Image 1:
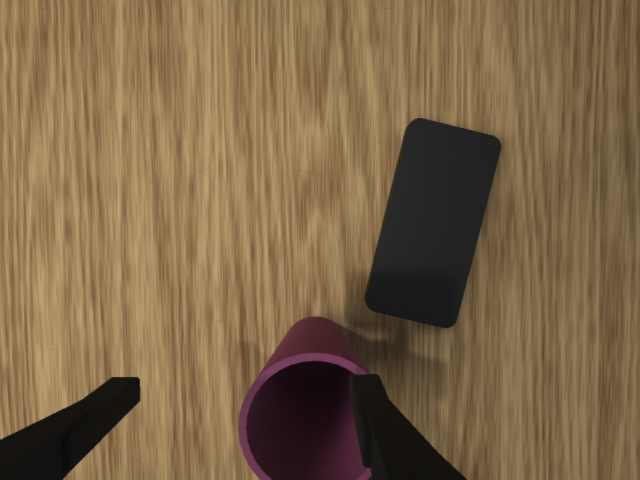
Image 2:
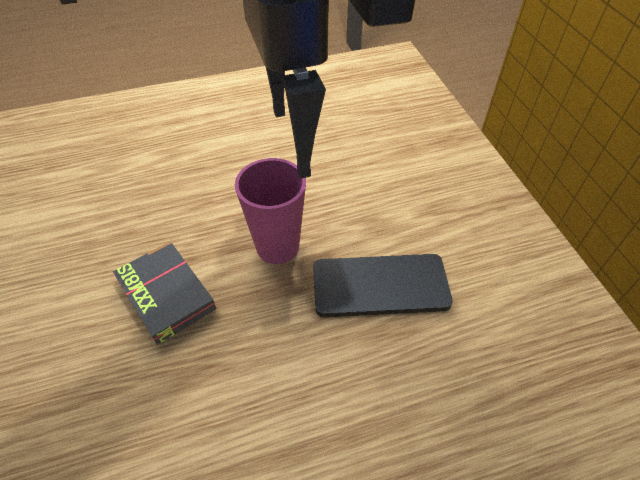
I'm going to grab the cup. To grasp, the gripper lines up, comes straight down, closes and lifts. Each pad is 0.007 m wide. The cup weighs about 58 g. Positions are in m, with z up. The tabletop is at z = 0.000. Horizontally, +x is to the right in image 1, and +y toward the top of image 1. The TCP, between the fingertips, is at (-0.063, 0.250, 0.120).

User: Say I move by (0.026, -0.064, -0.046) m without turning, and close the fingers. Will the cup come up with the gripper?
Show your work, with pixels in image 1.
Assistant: Open fingertips: (239, 468) and (391, 466)
Their height above the table: 0.073 m
Way in: clear.
The fingers overlap it by 0.026 m from their tips.
They meet a corner or a slope.
That's too steep for friction to hold.
Answer: No

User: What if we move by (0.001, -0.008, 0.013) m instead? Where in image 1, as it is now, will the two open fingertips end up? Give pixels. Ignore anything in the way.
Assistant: (126, 429) and (356, 426)

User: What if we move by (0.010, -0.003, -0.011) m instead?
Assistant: (178, 383) and (371, 381)
